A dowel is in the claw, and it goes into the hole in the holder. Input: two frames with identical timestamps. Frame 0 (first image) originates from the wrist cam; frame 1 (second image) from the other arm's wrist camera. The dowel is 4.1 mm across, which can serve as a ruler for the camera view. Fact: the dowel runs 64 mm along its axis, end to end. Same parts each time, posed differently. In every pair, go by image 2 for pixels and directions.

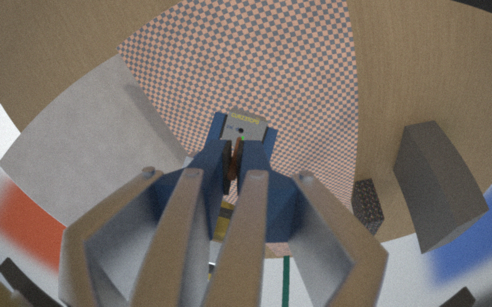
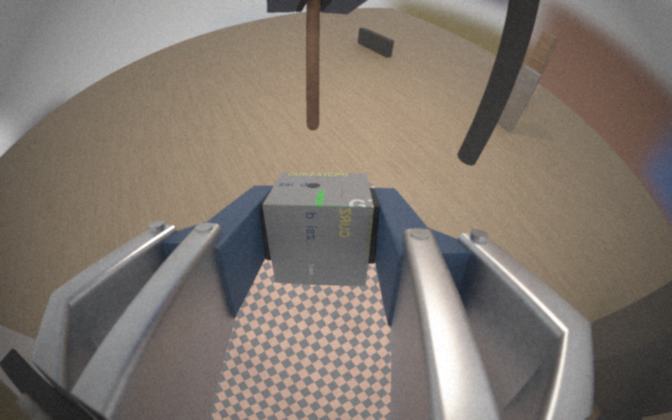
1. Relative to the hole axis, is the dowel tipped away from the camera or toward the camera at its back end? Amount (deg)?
0°
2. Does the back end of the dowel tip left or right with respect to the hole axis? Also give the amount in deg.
0°
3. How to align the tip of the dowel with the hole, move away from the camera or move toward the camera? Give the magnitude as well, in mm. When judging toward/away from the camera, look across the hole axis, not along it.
1.8 mm away

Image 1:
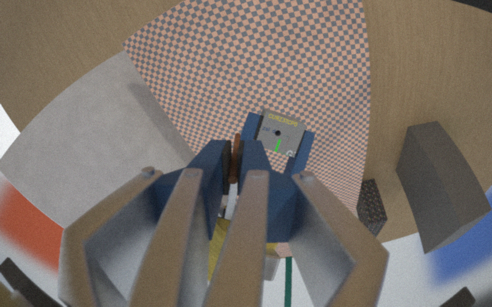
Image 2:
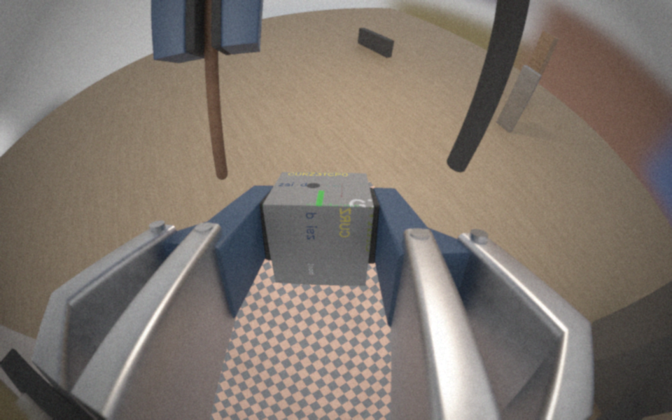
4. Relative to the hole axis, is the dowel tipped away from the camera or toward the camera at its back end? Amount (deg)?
5° toward
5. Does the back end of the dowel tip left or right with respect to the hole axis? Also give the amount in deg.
1° right
